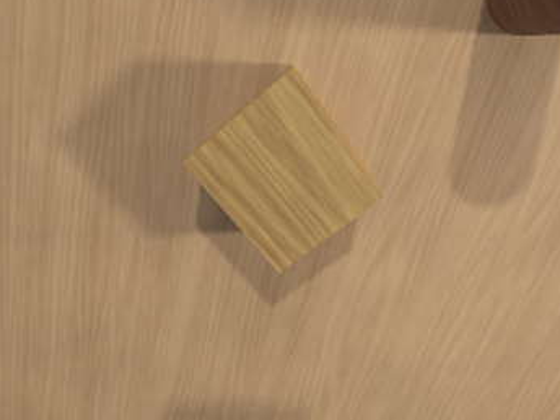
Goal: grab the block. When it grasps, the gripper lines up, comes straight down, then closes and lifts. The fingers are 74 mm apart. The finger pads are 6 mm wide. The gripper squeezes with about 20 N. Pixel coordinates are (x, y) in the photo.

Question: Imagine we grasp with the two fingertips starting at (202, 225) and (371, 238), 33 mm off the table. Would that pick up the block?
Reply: No
